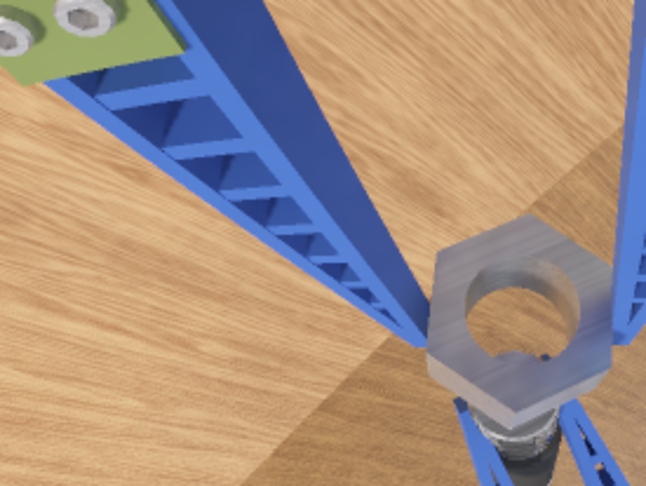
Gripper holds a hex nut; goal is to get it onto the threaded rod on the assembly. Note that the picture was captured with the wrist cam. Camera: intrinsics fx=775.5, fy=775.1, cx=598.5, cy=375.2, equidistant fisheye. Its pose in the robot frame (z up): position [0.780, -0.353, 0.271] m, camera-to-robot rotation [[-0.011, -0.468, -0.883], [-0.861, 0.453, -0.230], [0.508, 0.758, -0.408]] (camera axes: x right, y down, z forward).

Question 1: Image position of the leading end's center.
(515, 336)

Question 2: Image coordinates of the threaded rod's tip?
(514, 394)

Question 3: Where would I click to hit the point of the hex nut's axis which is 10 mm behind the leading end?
(519, 320)

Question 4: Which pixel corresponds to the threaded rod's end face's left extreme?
(470, 393)

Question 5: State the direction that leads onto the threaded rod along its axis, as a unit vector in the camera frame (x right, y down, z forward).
[-0.09, 0.24, 0.97]

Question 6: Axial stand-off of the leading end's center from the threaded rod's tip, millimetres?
Hard to tell from nearly end-on: about 4 to 21 mm. A side view would help.

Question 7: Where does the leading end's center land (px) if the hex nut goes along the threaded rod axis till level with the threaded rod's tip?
(516, 352)

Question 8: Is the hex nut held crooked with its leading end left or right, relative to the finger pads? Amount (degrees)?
10° left

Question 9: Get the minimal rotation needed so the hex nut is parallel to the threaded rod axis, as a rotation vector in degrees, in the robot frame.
[-1, 3, 5]

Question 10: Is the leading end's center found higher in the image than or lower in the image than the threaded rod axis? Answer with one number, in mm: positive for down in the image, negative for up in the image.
-9.1

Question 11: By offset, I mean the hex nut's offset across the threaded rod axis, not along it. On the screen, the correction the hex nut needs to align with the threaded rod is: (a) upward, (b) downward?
(b) downward

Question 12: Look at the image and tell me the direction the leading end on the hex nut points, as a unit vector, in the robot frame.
[-0.95, 0.04, -0.30]

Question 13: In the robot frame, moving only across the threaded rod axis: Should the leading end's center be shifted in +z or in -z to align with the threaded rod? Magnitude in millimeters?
7.5 mm +z

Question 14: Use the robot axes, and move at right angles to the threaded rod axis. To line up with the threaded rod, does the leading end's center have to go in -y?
no

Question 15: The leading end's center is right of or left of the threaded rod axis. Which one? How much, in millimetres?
0.2 mm right

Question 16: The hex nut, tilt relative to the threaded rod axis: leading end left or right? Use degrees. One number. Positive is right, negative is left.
-6
